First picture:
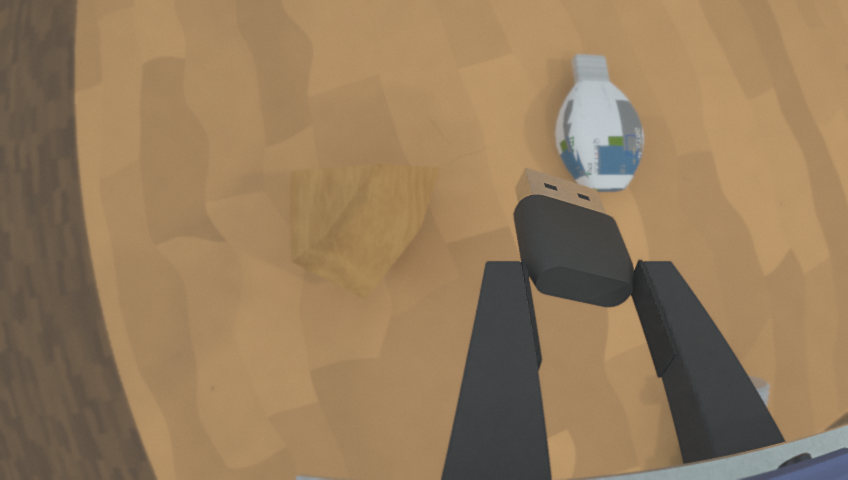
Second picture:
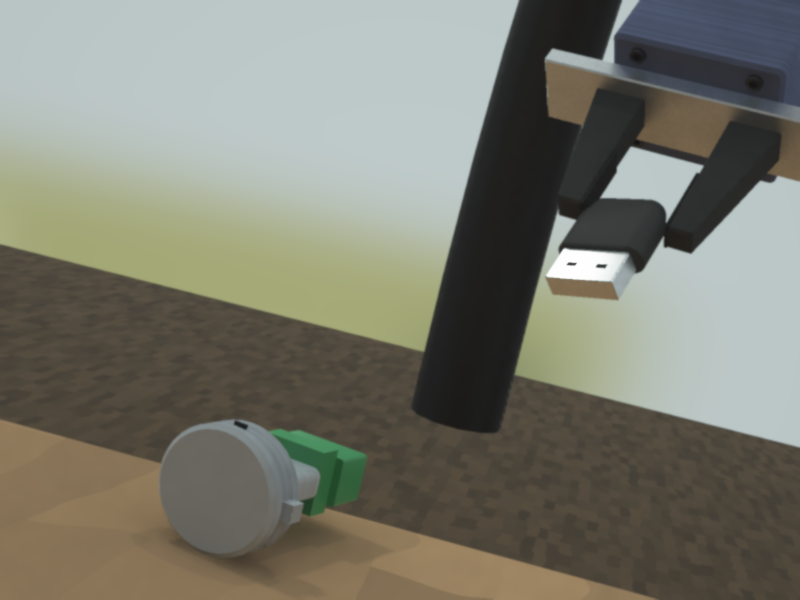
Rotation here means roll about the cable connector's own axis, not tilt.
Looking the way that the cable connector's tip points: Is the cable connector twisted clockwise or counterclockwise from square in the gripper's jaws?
Clockwise

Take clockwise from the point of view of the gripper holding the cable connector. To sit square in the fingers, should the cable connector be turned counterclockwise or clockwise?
Counterclockwise

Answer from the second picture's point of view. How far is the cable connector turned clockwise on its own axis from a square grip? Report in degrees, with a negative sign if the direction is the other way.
-17

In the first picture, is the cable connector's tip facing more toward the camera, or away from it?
Away
